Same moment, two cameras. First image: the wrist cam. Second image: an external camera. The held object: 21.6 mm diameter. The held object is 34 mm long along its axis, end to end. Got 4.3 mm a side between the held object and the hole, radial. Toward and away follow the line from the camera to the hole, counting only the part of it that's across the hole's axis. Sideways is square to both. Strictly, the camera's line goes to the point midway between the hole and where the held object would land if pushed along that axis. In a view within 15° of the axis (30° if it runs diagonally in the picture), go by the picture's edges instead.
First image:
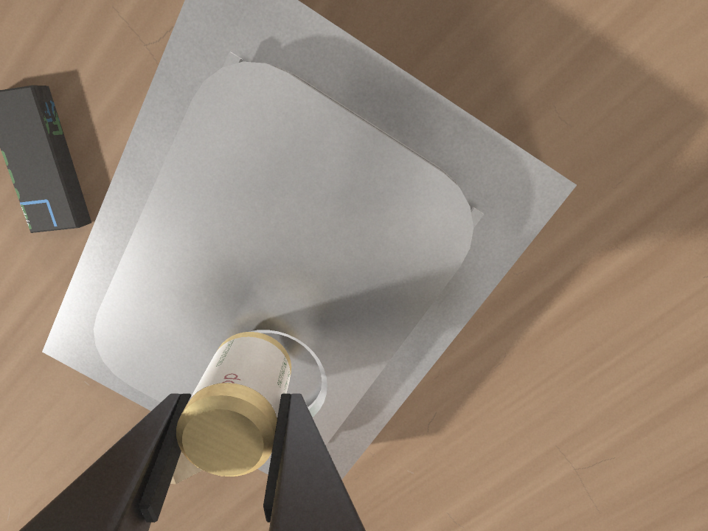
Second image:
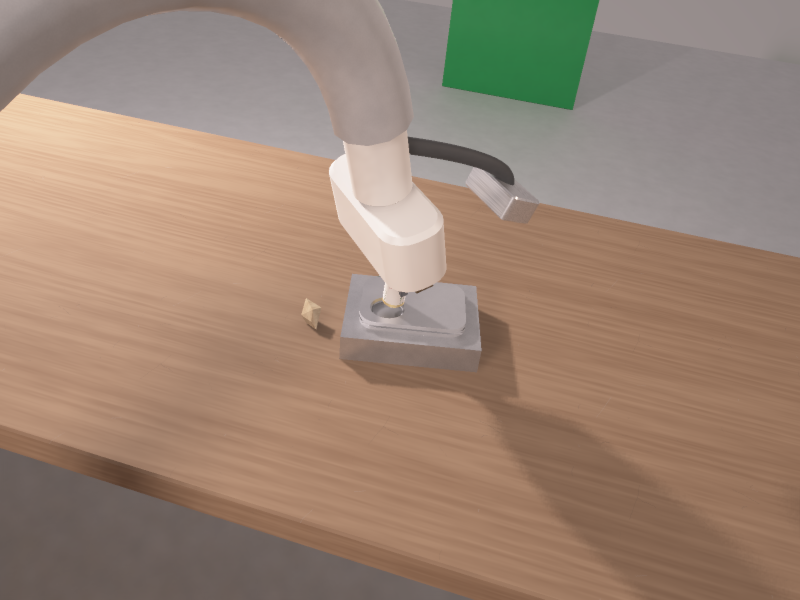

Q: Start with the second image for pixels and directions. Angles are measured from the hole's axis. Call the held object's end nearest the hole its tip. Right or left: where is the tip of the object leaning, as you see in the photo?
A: left

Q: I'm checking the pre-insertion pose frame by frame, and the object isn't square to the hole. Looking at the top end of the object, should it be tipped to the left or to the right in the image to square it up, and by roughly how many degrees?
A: To the left, about 3°

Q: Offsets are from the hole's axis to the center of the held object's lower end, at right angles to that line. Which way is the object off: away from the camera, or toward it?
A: away

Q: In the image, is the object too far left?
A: No

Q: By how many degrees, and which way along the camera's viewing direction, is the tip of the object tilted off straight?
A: 4° away from the camera
